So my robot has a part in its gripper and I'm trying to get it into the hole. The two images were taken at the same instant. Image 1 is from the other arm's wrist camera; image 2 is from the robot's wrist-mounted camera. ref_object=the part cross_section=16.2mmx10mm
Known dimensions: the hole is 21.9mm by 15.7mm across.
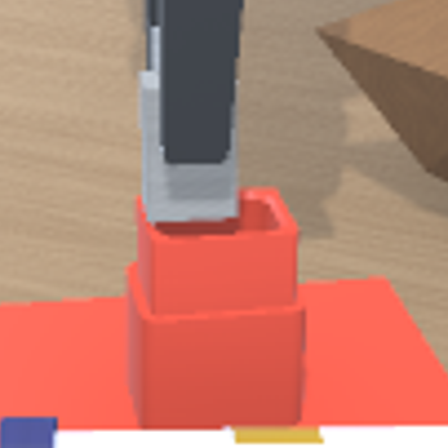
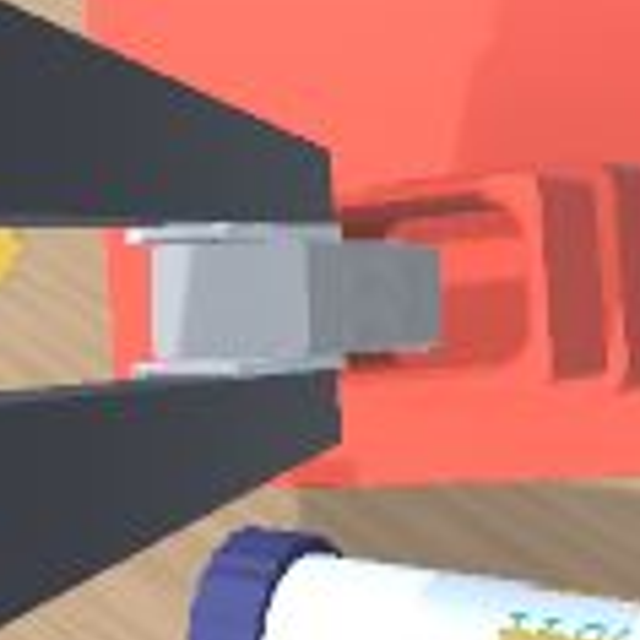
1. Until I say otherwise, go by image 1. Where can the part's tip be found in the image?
(190, 209)
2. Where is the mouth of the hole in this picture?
(215, 213)
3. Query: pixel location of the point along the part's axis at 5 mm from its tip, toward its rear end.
(189, 183)
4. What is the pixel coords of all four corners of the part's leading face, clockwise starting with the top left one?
(142, 200), (230, 195), (239, 217), (148, 223)
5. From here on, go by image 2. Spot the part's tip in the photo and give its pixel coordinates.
(368, 298)
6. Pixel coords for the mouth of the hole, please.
(418, 289)
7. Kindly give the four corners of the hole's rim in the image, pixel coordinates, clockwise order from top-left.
(314, 220), (516, 197), (528, 363), (326, 377)
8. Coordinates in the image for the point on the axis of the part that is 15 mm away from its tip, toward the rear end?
(287, 299)
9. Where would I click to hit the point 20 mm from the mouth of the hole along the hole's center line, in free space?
(317, 292)
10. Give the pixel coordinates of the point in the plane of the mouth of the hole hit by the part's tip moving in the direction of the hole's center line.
(375, 298)
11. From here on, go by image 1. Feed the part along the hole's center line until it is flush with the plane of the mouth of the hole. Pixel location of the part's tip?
(189, 216)
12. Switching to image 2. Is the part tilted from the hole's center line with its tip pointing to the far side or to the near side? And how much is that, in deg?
1° to the near side
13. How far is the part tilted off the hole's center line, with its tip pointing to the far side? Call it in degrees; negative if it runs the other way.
-1
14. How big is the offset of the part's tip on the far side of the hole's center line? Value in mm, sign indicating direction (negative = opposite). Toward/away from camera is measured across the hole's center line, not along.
+5
